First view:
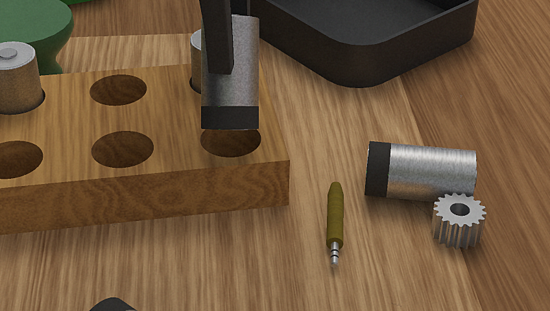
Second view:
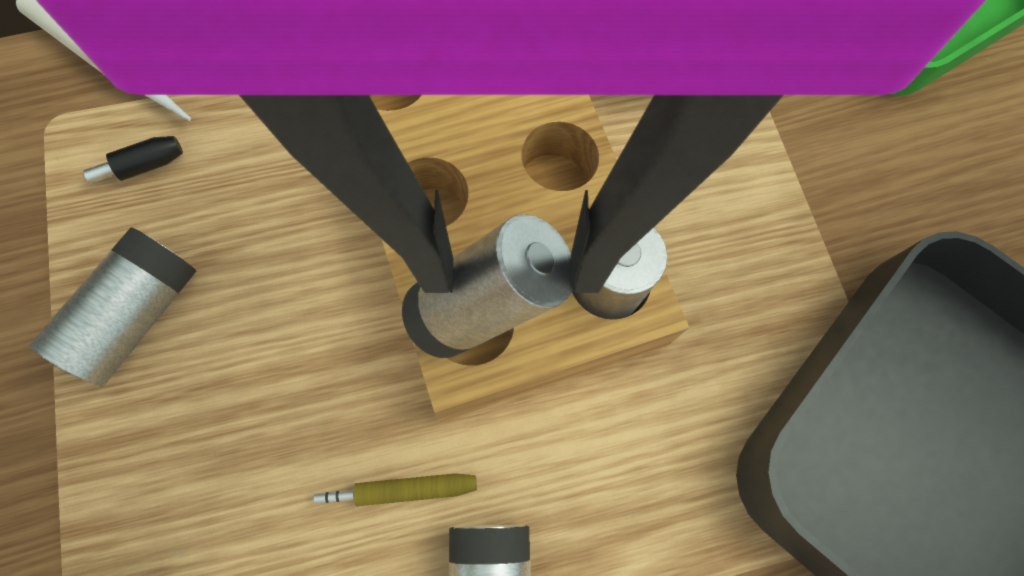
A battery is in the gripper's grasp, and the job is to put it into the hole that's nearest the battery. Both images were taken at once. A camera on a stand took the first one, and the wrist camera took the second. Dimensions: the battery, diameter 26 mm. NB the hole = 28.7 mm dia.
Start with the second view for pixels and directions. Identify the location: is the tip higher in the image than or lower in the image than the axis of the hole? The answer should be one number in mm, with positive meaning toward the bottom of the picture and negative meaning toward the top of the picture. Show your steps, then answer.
Tip at (438, 318), hole at (471, 323)
Gap along the axis ≈ 13.1 mm
Pushed straight in, it lands at (440, 328)
Its miss has a component of 5.7 px toward the bottom of the picture
Scale that way ≈ 2.91 px/mm
Offset = 5.7 / 2.91 = 2.0 mm
Answer: 2.0

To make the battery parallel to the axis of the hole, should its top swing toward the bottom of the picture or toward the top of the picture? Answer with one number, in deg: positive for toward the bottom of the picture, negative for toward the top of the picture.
5

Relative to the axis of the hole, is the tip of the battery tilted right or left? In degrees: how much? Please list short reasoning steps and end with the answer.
Tip at (438, 318)
50 mm back along its center line: (538, 259)
If it were straight, that would be at (426, 263)
The difference has a component of 111.6 px right
At about 4.01 px/mm, that's 111.6 / 4.01 = 27.8 mm
Its top leans asin(27.8 / 50) = 34° that way, so its tip points left
Answer: 34 degrees left
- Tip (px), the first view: (229, 129)
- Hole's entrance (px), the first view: (230, 138)
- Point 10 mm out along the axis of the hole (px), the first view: (230, 121)
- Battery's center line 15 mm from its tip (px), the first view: (230, 95)
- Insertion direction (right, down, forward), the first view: [-0.01, 0.80, 0.61]
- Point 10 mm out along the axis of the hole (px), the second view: (471, 315)
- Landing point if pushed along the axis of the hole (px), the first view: (230, 152)

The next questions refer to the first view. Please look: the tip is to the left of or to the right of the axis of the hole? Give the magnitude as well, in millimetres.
0.2 mm left
